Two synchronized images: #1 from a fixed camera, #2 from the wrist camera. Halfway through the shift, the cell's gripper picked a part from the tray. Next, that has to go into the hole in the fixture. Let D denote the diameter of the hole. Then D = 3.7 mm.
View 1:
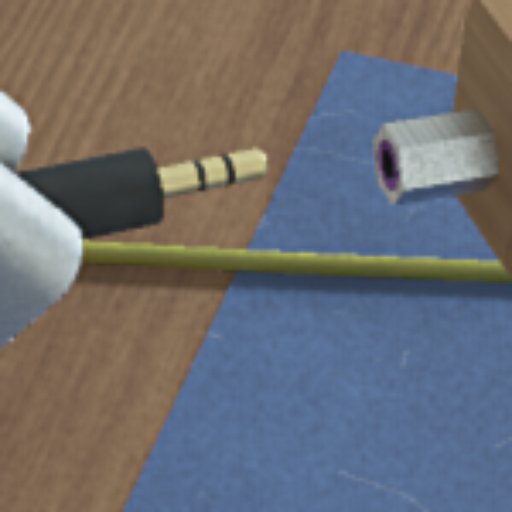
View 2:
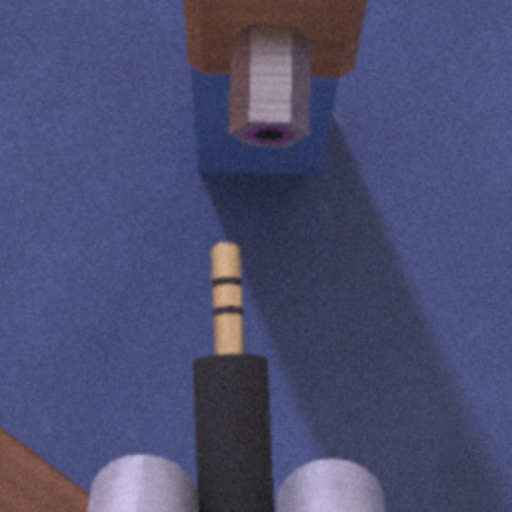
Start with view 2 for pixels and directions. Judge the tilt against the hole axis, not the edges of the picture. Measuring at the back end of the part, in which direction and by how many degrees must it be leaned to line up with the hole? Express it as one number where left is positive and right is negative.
+4°

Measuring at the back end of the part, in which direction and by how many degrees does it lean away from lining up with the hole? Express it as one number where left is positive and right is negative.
-4°

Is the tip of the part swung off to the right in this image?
No.

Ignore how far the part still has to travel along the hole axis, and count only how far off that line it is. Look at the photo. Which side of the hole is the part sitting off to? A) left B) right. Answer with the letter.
A
